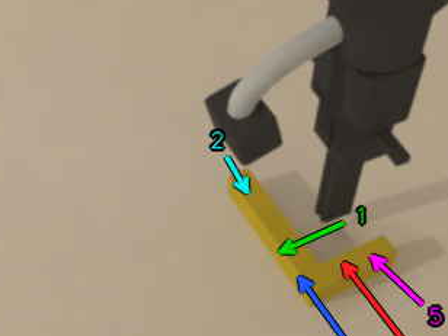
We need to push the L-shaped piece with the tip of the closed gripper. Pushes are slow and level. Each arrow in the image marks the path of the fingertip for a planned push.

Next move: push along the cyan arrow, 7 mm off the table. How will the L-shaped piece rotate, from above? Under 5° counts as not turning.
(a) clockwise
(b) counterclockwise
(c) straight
c
